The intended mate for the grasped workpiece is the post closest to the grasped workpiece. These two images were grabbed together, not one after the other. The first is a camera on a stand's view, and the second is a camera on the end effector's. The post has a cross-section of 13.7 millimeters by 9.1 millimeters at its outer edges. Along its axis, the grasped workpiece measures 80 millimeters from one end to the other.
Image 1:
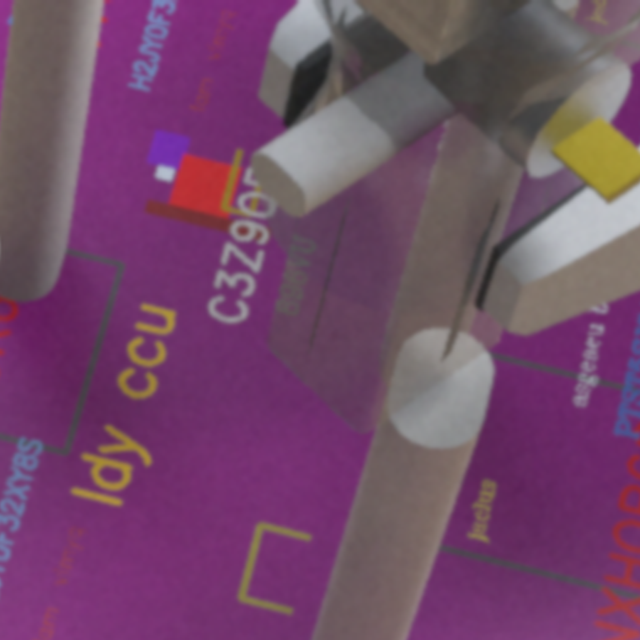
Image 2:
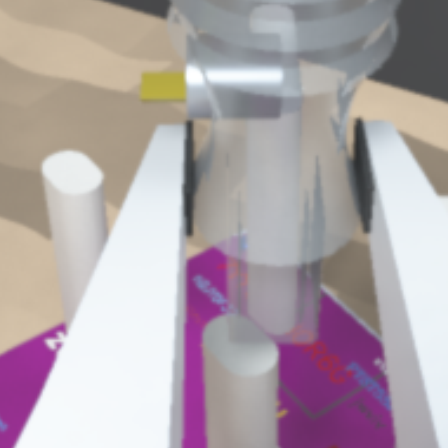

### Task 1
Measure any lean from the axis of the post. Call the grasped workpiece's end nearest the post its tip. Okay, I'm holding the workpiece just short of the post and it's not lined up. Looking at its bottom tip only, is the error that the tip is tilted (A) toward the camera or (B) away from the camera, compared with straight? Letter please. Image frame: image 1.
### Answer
A
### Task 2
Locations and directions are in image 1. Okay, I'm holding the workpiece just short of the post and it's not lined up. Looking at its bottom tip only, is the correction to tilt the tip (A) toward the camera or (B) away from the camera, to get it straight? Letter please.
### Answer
B
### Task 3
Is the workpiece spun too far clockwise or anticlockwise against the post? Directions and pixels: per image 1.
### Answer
clockwise
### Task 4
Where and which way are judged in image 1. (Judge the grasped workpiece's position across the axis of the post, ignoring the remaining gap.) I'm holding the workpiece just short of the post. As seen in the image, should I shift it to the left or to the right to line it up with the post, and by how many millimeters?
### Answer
To the right, 6 mm
